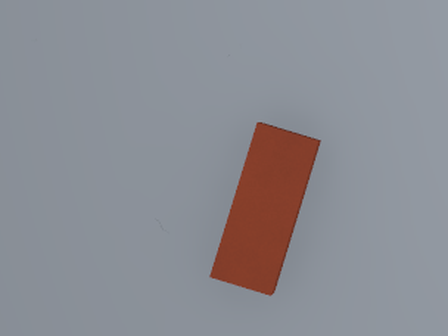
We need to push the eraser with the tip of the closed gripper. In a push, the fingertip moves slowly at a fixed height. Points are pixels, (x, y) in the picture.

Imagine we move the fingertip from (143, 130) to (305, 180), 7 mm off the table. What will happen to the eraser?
It slides, and turns clockwise by about 60° (seen from above).
